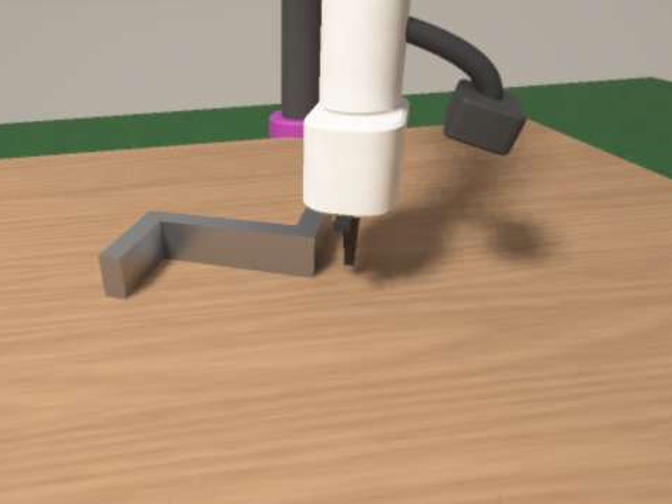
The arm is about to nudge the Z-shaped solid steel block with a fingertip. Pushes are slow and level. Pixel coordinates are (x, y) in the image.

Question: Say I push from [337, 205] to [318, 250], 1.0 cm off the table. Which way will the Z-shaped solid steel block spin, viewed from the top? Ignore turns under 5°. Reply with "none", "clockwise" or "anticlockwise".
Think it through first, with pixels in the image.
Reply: In the image, it goes mostly down.
The center of mass is at [227, 242]. Projected to the push's height, it's at [228, 250].
The push's line passes right of the center of mass.
Pushing down, right of the center of mass, turns it clockwise.
Answer: clockwise
